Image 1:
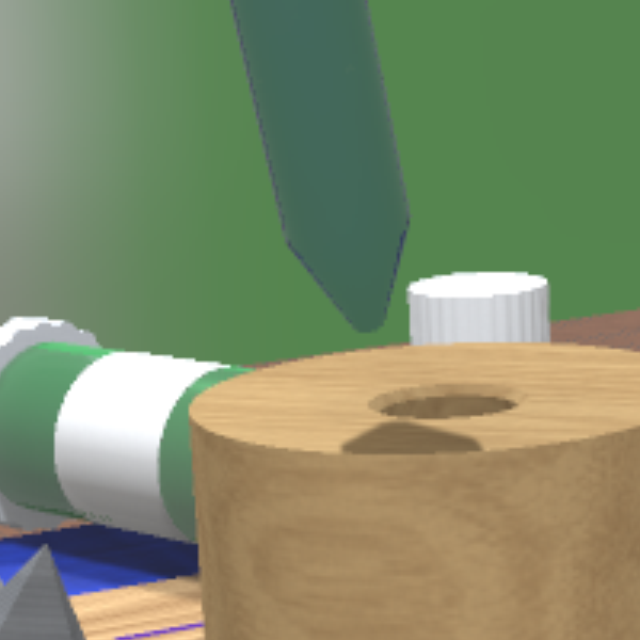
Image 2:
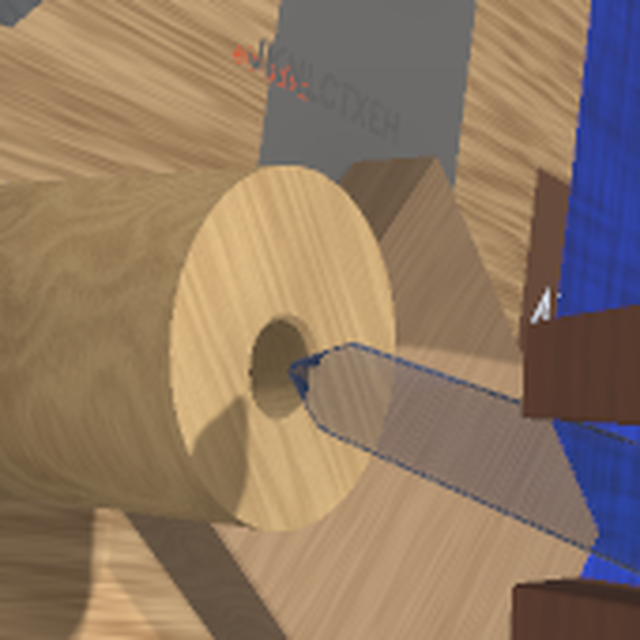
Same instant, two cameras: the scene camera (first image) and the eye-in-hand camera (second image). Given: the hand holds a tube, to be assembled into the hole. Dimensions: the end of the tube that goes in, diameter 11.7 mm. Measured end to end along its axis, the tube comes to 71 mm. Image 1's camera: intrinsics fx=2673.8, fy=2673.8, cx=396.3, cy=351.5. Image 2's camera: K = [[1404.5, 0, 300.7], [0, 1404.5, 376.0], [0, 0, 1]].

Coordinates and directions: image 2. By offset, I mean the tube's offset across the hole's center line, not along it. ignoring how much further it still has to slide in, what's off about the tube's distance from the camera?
it's too close
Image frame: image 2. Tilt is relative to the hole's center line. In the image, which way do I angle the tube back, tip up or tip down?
Tip down
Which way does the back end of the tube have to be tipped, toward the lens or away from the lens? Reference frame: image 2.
Away from the lens
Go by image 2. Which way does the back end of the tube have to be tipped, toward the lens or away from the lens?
Away from the lens
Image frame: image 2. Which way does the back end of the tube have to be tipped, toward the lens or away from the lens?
Away from the lens
